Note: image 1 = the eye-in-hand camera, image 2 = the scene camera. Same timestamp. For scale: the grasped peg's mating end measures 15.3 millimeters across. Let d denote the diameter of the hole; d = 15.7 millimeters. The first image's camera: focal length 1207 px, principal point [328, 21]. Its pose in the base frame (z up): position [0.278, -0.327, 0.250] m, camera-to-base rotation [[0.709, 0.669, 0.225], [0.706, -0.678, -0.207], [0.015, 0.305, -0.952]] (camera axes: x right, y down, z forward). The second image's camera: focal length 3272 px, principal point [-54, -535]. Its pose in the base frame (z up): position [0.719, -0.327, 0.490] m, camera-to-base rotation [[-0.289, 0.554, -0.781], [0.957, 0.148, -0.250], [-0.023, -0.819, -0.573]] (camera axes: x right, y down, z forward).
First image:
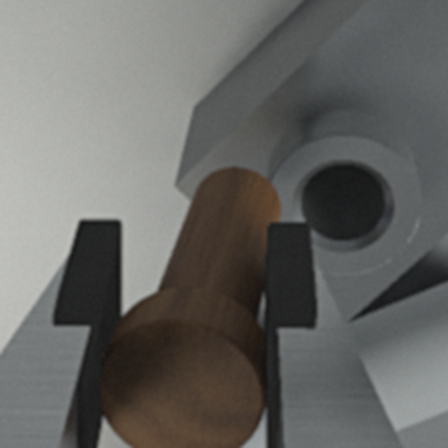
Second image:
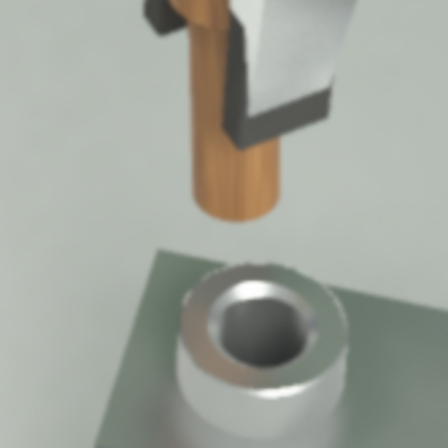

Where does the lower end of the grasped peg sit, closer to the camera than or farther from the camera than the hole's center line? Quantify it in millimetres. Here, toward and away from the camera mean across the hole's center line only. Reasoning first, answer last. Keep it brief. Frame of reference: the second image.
The second image: tip at [236, 190], hole at [262, 325]
The first image: tip at [236, 208], hole at [343, 206]
Let g be the gap along the axis, d the offset away from the second image's camera, and s the offset to the right in the second image
s ≈ -5.5 mm
In the second image it looks 22.1 mm out along the axis: 0.65 g + 0.76 d + 0.01 s = 22.1
In the first image it looks -0.8 mm out along the axis: 0.45 g - 0.55 d - 0.71 s = -0.8
Solving: g = 12.3 mm, d = 18.6 mm
Answer: 18.6 mm farther
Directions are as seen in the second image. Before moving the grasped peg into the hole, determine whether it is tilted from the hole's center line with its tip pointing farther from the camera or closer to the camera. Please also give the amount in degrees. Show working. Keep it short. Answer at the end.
If it were straight, the grasped peg would be seen about 43° from end-on
It's seen about 46° from end-on
Its rear end leans 46 - 43 = 3° farther from the camera, so its tip points closer to the camera
Answer: 3 degrees closer
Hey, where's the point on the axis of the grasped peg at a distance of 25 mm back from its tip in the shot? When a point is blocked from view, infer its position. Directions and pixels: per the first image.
[214, 282]
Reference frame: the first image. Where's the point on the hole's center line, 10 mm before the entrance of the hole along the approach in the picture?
[344, 232]
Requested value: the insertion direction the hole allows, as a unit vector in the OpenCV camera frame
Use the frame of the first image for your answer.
[-0.01, -0.31, 0.95]
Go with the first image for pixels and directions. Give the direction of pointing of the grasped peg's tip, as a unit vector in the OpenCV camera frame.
[0.06, -0.30, 0.95]
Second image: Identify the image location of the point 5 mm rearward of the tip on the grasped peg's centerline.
[236, 169]
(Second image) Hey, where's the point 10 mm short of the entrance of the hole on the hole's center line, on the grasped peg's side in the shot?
[264, 285]
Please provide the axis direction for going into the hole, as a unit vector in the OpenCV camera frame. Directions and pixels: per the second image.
[0.02, 0.82, 0.57]
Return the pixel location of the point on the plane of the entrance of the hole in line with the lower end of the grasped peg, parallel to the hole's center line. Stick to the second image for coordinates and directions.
[234, 239]
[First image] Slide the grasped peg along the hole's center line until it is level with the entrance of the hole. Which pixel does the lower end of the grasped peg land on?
[240, 177]
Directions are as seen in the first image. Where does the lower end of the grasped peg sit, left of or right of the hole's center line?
left
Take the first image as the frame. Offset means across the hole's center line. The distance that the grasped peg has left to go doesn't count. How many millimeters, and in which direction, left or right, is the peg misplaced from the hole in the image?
18.7 mm, left
